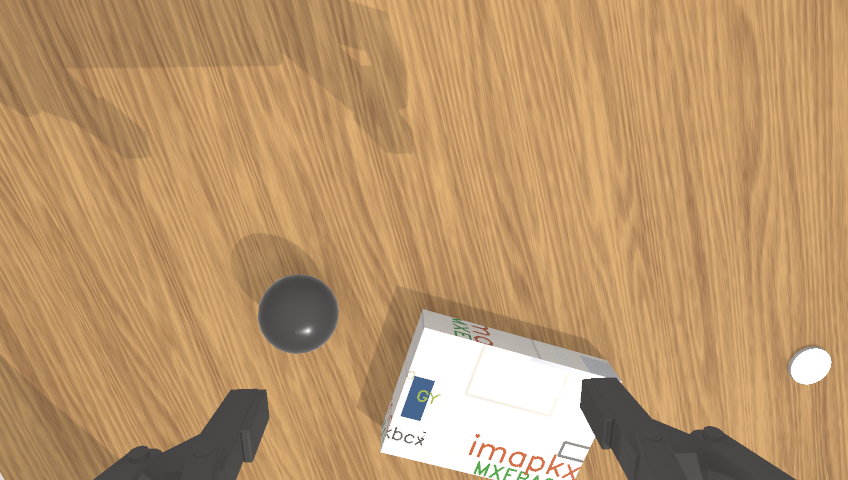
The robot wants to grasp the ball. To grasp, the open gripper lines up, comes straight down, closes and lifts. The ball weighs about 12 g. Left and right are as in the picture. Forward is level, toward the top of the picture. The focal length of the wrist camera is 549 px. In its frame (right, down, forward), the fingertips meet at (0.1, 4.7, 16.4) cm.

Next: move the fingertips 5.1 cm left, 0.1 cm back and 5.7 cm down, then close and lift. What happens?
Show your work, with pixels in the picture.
Open fingertips: (169, 324) and (407, 317)
Their height above the table: 3.6 cm
Way in: clear.
Between the pads: nothing. They close 0.2 cm short of it.
Answer: The fingers miss it, and close on air.
